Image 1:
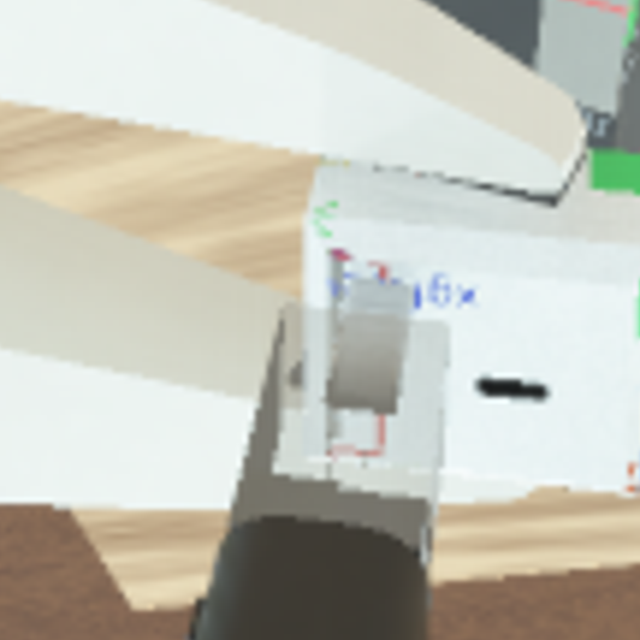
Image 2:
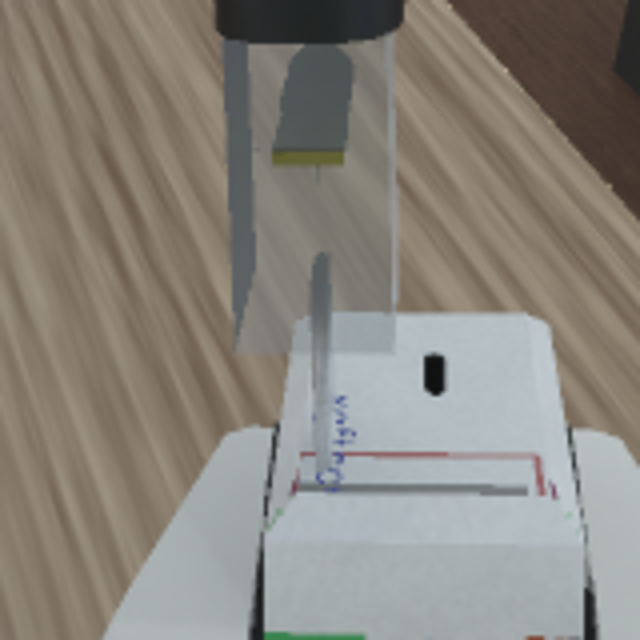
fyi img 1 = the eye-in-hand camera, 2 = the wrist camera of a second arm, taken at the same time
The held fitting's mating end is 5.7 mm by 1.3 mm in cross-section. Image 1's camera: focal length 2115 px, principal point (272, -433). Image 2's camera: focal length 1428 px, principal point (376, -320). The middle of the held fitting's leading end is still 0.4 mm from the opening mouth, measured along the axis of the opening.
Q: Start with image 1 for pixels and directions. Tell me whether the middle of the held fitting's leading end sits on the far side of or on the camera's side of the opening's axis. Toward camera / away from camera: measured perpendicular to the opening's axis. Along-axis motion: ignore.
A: Camera's side

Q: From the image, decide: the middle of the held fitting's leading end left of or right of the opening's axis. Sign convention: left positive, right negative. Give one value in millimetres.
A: 12

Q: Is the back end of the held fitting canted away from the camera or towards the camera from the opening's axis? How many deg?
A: Towards, 1 degree

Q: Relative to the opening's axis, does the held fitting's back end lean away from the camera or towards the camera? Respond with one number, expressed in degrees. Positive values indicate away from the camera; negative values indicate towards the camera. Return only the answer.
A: -1
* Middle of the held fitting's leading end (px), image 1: (381, 286)
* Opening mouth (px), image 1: (512, 389)
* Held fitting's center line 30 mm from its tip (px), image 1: (334, 540)
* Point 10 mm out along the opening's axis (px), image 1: (505, 471)
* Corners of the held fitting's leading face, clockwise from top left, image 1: (349, 276), (415, 283), (415, 297), (348, 289)
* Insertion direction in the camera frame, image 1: [0.16, -0.28, 0.95]
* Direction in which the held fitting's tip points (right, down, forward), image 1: [0.16, -0.26, 0.95]
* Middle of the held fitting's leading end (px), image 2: (325, 450)
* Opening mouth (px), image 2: (435, 373)
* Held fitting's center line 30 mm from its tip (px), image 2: (314, 93)
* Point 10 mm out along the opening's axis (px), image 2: (435, 266)
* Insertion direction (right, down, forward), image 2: [0.01, 0.99, 0.12]
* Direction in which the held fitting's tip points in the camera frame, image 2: [0.03, 0.99, 0.12]
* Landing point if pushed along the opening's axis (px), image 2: (325, 454)
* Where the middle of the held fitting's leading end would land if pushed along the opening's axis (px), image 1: (382, 283)
